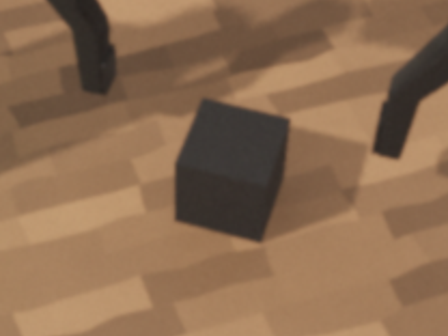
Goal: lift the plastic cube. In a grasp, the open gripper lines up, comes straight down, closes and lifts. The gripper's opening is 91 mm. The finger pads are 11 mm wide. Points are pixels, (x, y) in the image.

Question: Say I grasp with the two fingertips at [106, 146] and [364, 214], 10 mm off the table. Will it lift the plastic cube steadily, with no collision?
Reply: Yes.
